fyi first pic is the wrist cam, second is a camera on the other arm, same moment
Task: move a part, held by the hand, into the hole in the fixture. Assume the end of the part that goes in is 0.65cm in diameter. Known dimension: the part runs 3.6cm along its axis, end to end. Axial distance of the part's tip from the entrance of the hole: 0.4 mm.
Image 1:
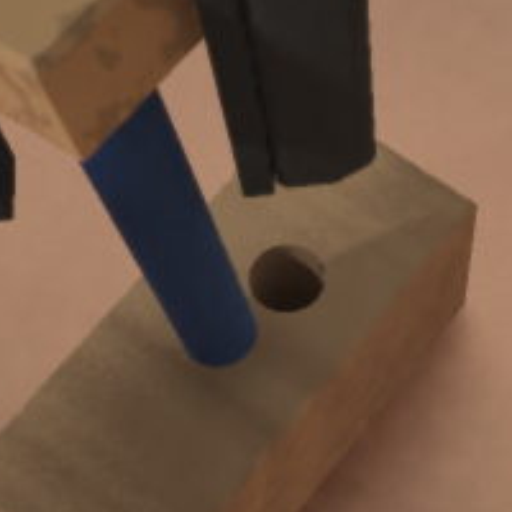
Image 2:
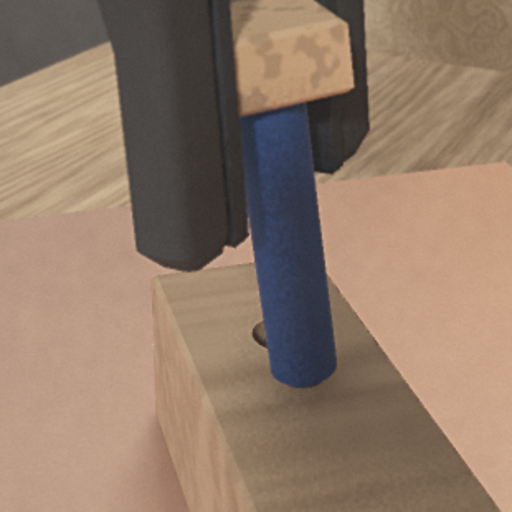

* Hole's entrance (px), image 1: [286, 278]
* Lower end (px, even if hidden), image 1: [223, 339]
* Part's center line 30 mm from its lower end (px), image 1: [81, 53]
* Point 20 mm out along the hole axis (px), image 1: [254, 121]
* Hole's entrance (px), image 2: [284, 333]
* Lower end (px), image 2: [304, 373]
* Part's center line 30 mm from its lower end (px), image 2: [266, 85]
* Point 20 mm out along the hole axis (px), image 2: [286, 155]
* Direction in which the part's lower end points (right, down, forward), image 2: [0.13, 0.93, 0.35]
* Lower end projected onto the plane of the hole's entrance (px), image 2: [304, 377]
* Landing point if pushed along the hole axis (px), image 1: [224, 342]

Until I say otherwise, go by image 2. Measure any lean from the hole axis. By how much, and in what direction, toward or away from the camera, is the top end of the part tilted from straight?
2° toward the camera

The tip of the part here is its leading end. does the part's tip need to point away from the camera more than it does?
no

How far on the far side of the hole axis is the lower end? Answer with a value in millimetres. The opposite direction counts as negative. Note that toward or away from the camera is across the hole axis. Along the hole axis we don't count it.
-7.9

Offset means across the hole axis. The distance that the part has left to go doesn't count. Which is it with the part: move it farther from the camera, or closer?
Move it farther from the camera, 7.9 mm.

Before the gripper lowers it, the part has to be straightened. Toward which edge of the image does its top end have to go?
Right

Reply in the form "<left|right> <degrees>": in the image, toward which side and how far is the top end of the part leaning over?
left 7

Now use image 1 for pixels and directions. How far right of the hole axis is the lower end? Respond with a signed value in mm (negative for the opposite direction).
-6.8

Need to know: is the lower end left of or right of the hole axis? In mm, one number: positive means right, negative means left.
-6.8

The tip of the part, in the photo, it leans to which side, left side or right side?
right

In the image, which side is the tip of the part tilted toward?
Right
